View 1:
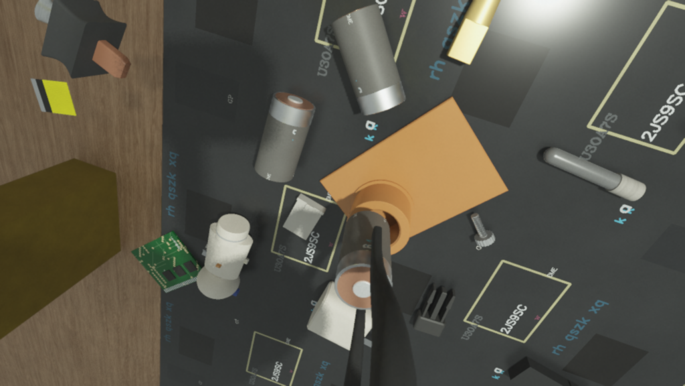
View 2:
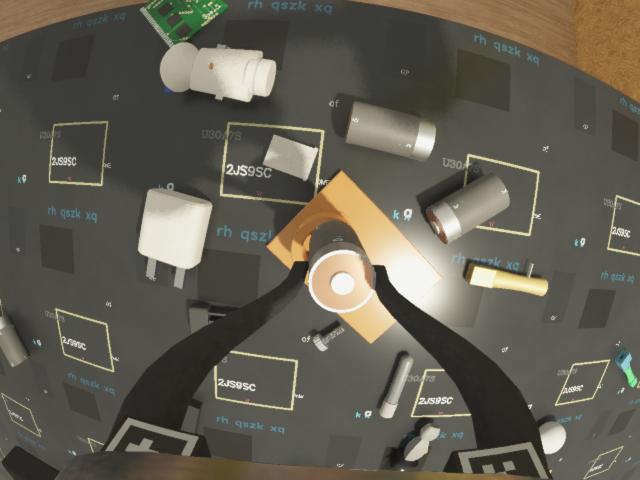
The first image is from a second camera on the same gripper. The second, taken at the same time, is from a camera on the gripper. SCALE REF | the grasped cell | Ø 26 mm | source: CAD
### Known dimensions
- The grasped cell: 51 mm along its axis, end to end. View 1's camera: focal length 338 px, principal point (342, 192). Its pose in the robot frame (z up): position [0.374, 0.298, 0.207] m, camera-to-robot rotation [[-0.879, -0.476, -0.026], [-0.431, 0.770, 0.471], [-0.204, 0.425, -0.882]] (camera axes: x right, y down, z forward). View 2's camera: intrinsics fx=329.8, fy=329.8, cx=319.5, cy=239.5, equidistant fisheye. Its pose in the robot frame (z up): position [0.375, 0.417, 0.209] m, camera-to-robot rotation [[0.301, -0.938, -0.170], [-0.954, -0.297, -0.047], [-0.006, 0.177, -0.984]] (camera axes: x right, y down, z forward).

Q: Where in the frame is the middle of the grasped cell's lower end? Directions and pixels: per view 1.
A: (367, 230)

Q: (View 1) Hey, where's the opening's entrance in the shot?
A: (377, 230)

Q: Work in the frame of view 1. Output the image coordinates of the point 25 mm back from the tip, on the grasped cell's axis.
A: (365, 255)

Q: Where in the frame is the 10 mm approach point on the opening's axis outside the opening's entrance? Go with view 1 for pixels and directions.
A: (375, 239)

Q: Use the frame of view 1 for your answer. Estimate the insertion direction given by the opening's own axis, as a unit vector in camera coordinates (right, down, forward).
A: [0.20, -0.43, 0.88]

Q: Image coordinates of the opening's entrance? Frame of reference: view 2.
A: (326, 252)

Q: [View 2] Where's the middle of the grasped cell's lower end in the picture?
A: (334, 244)

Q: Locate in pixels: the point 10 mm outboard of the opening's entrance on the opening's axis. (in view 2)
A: (326, 256)

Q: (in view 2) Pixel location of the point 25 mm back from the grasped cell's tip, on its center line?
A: (337, 260)

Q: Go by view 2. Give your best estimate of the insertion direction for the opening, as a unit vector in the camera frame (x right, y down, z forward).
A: [0.01, -0.18, 0.98]

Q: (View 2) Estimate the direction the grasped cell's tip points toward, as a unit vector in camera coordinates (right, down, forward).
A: [-0.02, -0.27, 0.96]

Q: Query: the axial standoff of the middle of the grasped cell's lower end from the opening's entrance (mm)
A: 9.0

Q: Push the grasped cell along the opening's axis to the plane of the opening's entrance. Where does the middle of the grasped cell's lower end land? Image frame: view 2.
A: (333, 241)

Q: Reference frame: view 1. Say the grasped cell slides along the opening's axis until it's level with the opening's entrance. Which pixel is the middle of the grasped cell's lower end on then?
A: (369, 222)

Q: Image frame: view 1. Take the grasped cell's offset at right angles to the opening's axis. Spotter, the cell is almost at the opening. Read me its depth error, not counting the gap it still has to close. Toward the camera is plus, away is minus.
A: +3.9 mm

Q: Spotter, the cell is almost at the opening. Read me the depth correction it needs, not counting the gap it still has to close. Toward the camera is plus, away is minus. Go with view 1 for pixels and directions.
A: -3.9 mm

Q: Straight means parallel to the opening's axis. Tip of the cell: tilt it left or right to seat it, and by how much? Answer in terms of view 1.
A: Right by 6°

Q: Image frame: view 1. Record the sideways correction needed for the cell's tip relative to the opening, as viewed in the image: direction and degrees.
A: Right, 6°

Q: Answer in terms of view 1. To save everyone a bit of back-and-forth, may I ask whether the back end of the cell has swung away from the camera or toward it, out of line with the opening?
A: Toward

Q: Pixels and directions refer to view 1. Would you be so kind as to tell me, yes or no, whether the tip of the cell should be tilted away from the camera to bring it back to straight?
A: No

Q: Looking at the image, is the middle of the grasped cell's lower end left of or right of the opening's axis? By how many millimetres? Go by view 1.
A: 5.9 mm left
